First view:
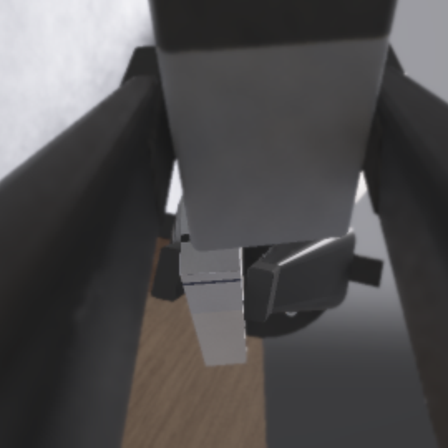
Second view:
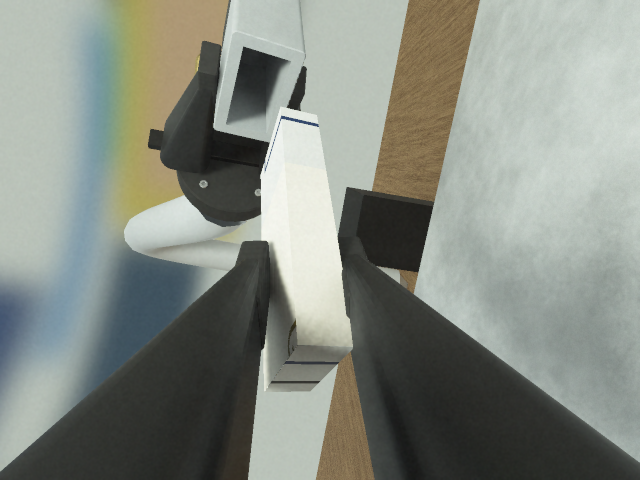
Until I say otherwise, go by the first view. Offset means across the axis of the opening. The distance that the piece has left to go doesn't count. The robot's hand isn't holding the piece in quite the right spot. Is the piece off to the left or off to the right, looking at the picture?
It's off to the left.
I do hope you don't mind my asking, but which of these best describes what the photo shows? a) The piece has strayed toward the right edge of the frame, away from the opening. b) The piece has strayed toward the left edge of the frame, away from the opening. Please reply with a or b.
b
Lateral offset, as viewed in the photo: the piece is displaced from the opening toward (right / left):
Left
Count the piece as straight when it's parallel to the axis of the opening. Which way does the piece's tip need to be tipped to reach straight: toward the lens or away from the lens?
Away from the lens, by 4°.
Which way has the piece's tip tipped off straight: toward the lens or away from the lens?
Toward the lens, by 4°.
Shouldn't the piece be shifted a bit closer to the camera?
Yes
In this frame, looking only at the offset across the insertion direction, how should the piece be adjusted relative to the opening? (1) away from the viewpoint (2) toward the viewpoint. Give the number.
2
